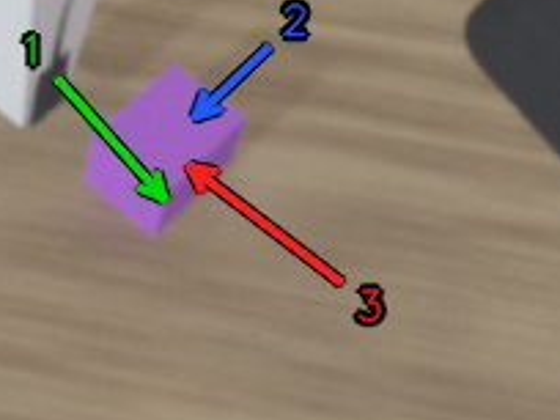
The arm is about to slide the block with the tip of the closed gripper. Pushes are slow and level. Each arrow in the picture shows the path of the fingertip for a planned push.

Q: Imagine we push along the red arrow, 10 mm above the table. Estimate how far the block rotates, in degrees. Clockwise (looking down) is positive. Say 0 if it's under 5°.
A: 0

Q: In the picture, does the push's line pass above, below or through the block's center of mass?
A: Through it

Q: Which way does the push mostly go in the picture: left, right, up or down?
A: left
